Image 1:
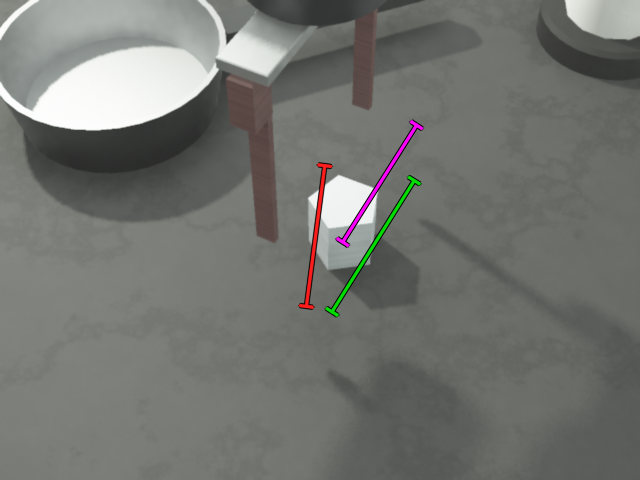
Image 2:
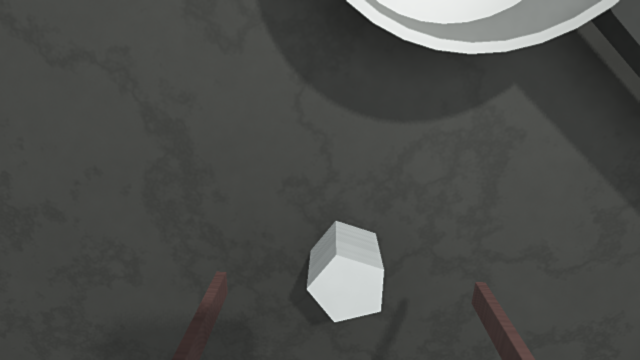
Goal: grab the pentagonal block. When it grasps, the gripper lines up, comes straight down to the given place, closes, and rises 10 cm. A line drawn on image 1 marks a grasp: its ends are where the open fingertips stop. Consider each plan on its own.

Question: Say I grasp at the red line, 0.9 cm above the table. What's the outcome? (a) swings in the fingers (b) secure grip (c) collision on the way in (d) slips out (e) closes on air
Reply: d

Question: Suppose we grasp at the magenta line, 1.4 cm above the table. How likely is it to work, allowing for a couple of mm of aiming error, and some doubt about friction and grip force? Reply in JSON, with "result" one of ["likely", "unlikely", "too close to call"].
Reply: {"result": "unlikely"}
